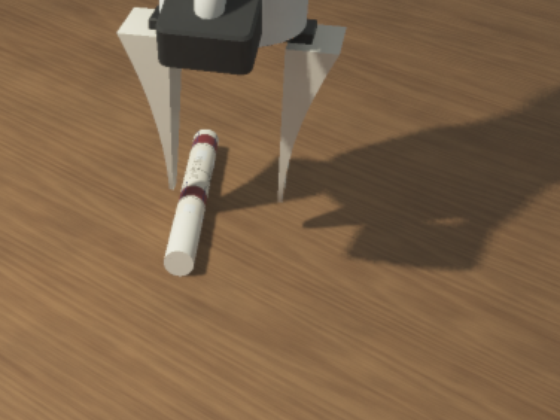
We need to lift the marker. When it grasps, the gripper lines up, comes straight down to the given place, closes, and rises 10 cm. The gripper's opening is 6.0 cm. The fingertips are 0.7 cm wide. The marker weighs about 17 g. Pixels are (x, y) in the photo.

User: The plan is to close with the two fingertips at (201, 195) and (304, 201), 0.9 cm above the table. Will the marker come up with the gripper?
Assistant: No.
